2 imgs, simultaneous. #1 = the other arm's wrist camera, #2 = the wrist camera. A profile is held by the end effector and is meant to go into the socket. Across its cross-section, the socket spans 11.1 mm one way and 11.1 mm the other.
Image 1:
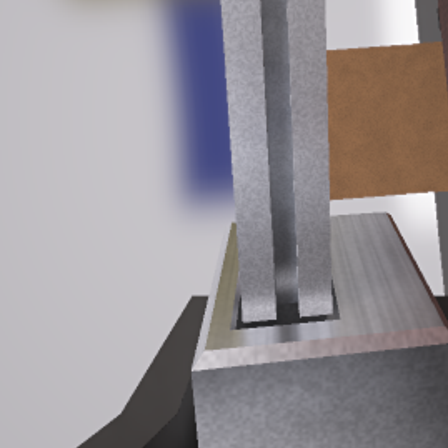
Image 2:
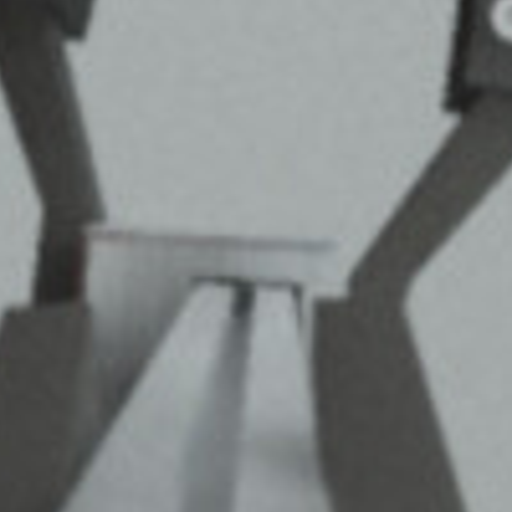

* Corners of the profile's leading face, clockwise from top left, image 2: (198, 284), (291, 289), (287, 390), (192, 384)
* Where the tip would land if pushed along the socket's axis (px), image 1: (287, 293)
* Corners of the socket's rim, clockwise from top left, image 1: (242, 272), (326, 265), (335, 316), (235, 326)
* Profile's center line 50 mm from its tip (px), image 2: (230, 412)
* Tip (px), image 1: (287, 292)
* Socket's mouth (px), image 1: (285, 293)
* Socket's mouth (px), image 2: (244, 338)
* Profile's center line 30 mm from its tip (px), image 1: (276, 46)
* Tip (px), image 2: (242, 336)
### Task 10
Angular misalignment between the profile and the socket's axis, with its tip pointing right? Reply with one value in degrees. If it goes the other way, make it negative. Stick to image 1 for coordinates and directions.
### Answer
0
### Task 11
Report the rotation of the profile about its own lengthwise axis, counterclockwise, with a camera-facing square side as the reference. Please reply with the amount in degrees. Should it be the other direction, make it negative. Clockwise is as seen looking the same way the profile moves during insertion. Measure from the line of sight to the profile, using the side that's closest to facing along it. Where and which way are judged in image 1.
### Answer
0
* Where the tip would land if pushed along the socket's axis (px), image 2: (242, 336)
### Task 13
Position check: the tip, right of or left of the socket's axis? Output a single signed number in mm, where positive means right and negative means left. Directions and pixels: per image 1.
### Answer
0
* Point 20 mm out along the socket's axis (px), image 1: (278, 136)
